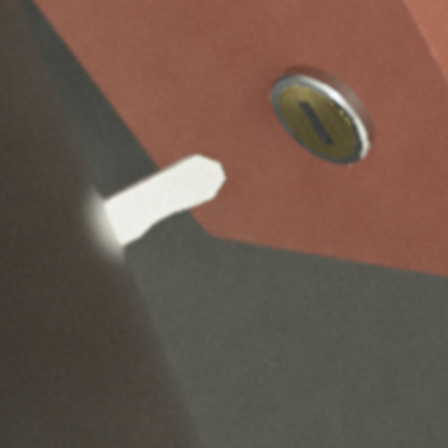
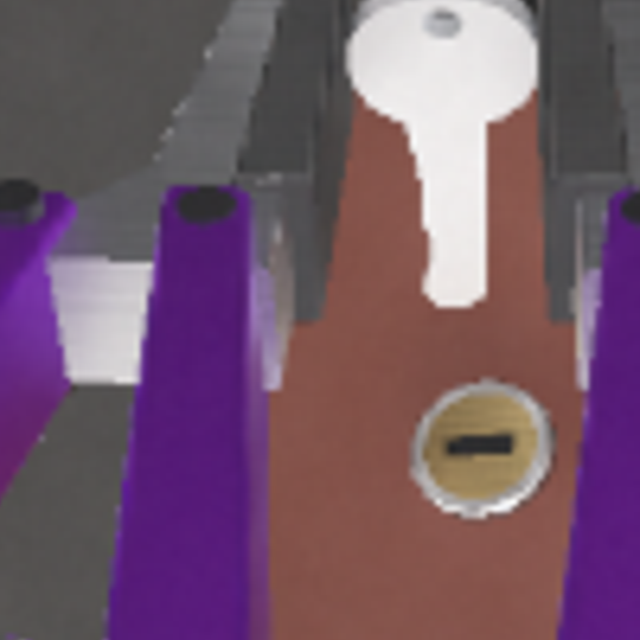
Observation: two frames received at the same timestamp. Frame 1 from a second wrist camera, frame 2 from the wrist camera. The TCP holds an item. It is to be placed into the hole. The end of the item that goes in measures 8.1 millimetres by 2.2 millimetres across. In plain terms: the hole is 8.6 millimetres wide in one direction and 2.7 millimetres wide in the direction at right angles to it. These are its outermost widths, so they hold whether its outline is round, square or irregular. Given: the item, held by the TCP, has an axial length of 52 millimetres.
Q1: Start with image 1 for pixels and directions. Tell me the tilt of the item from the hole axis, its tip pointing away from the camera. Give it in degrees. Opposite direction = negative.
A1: +1.4
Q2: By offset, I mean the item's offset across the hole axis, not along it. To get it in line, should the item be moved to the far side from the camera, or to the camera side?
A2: To the camera side, 12.9 mm.
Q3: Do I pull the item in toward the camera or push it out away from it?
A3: Pull it in toward the camera, 12.9 mm.
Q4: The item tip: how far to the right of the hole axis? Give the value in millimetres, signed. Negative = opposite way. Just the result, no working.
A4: -6.5
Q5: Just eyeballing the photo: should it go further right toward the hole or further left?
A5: It should go further right.
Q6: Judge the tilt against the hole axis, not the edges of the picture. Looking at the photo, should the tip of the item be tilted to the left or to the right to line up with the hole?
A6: To the left.
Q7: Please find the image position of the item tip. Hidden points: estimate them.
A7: (217, 170)
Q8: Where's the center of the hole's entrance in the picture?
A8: (316, 122)
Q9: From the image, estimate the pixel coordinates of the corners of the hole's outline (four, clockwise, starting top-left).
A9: (296, 100), (308, 100), (335, 144), (323, 144)
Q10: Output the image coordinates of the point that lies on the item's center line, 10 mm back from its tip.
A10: (166, 198)
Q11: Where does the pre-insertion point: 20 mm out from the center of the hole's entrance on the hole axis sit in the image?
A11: (236, 215)
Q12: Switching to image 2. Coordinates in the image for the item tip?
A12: (452, 300)
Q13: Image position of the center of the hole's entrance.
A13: (479, 445)
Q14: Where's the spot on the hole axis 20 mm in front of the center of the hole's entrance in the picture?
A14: (427, 378)
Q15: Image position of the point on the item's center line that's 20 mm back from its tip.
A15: (448, 196)
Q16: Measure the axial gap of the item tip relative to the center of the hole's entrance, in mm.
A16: 10.9
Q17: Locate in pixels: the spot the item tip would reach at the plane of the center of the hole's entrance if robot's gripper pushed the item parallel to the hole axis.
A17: (478, 339)
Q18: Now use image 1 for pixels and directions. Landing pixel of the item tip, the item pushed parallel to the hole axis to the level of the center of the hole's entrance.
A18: (258, 126)
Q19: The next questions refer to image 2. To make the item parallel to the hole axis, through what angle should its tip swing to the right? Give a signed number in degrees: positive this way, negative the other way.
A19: +15.9
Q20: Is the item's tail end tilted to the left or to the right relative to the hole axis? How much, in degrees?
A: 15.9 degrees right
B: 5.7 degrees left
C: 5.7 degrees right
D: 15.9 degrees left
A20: A
